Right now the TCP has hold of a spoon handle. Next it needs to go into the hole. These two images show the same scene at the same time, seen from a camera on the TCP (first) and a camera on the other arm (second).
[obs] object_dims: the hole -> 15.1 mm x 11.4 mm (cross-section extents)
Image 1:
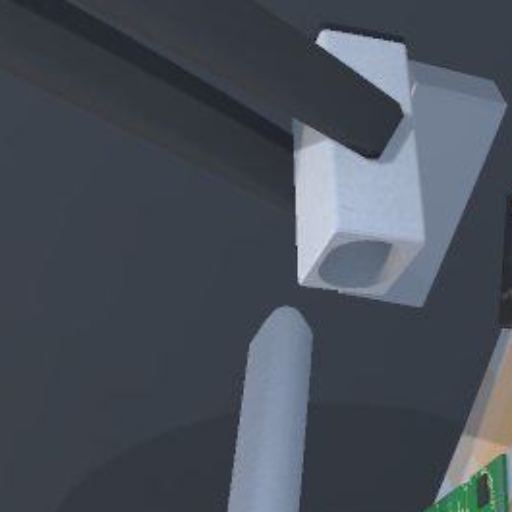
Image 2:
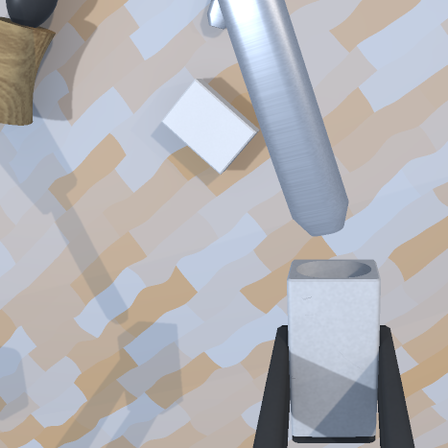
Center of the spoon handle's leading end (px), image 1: (282, 321)
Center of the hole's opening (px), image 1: (360, 265)
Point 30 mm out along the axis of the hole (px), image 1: (370, 463)
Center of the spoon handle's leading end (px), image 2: (327, 229)
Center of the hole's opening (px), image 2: (333, 268)
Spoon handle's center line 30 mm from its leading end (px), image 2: (271, 62)
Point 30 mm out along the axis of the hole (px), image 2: (333, 118)
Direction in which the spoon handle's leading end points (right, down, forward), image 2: [0.29, 0.92, 0.26]
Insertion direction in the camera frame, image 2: [0.00, 1.00, 0.09]
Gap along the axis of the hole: 11 mm
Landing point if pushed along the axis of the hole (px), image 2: (327, 289)
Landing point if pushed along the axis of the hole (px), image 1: (281, 251)
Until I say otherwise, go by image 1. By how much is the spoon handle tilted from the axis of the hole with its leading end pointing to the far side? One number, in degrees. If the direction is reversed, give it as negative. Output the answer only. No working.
19.7
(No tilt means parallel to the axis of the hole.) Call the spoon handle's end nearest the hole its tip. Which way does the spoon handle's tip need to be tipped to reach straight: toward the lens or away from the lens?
Toward the lens, by 19.7°.
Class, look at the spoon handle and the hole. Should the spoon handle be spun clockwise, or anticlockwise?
anticlockwise
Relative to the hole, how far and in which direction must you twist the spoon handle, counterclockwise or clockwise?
Twist it 15.0° counterclockwise.
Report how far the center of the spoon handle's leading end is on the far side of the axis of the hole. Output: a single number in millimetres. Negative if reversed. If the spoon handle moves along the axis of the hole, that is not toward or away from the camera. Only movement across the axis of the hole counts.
-5
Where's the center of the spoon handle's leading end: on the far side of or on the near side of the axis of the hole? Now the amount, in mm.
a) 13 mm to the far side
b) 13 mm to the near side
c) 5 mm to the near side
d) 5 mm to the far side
c
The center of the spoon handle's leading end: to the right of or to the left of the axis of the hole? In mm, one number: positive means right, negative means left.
-11
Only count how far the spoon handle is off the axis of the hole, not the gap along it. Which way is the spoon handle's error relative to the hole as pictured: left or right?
Left
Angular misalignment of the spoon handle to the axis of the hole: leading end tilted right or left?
Right
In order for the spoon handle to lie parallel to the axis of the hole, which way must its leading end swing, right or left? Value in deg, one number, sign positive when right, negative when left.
-4.1
